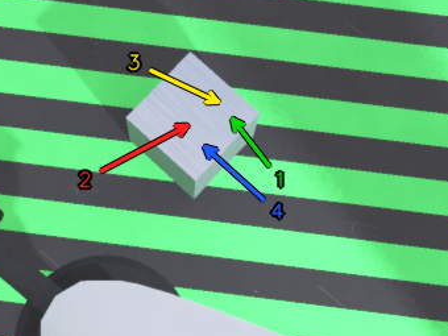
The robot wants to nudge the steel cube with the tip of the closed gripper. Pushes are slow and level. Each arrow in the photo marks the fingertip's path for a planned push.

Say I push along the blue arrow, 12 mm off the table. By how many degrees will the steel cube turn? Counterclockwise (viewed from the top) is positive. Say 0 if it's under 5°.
0
